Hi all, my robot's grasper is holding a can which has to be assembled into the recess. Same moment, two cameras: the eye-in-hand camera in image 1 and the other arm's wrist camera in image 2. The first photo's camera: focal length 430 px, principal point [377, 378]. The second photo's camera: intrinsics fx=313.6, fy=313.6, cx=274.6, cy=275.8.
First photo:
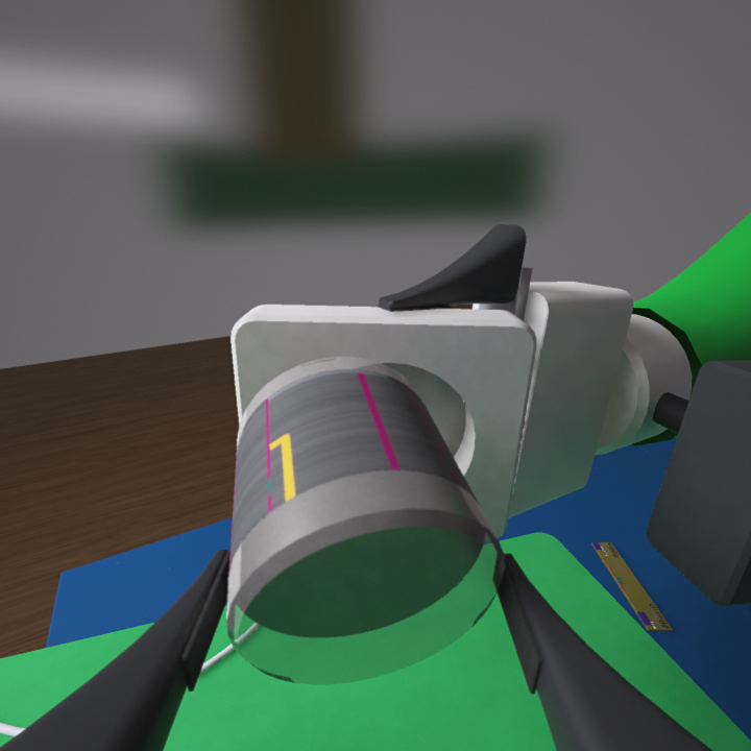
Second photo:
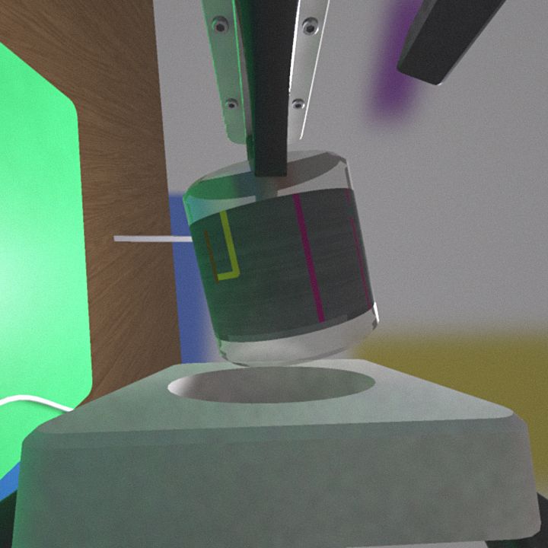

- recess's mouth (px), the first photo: [388, 445]
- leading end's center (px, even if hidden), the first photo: [335, 434]
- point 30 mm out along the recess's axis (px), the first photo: [391, 502]
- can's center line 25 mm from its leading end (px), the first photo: [349, 499]
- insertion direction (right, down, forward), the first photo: [-0.01, -0.36, 0.93]
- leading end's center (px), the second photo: [298, 336]
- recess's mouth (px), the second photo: [272, 379]
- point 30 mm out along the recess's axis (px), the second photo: [270, 275]
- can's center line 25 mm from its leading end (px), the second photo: [282, 265]
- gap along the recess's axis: 0.0111 m
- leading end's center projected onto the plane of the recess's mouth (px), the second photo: [299, 370]
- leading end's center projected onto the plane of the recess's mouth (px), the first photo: [337, 417]
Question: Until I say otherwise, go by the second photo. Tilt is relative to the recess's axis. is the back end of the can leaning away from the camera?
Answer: no
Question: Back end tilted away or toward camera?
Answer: toward
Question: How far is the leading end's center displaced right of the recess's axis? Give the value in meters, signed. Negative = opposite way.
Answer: 0.0085
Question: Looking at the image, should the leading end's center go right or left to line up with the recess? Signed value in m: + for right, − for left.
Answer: -0.0085
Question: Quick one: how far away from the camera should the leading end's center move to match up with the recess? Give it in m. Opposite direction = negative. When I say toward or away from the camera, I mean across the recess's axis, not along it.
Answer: -0.0168
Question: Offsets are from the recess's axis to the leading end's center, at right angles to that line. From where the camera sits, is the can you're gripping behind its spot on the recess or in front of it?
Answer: Behind
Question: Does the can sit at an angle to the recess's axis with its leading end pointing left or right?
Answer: right
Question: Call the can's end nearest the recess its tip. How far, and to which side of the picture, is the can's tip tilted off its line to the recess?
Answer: 11° to the right
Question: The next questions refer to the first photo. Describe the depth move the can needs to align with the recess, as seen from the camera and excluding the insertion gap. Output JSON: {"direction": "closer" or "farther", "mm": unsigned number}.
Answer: {"direction": "farther", "mm": 9.3}
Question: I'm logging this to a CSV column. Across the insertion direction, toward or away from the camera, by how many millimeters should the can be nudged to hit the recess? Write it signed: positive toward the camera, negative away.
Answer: -9.3
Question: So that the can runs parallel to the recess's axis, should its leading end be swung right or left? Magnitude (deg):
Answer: 13° right
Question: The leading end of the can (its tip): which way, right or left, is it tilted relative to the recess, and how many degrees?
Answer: Left, 13°
